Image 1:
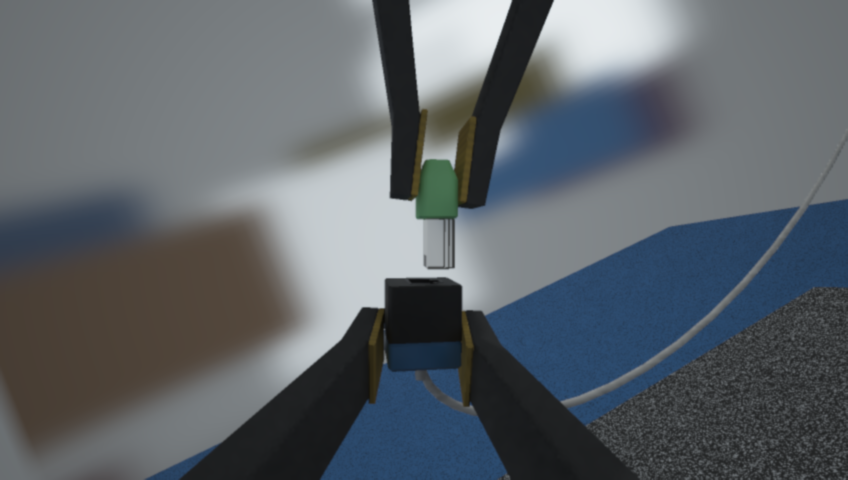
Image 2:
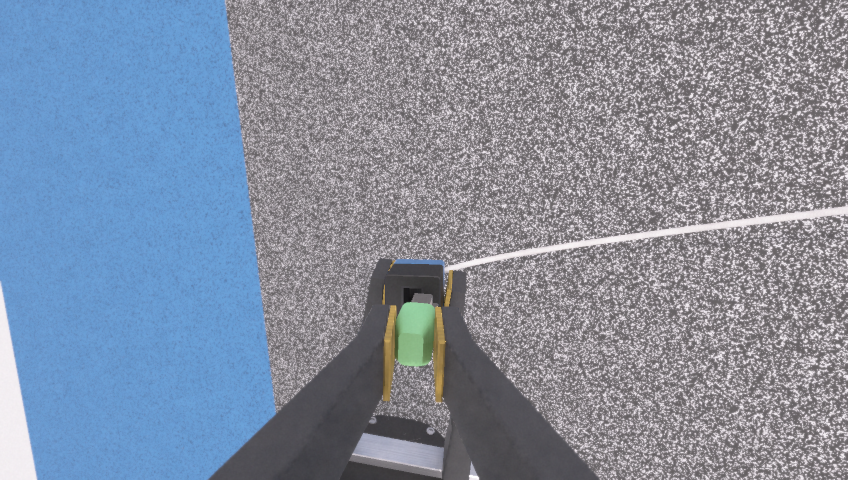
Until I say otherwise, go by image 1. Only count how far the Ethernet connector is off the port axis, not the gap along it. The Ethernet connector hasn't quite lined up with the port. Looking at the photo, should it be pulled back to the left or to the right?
It should be pulled back to the left.
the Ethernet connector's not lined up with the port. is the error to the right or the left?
to the right
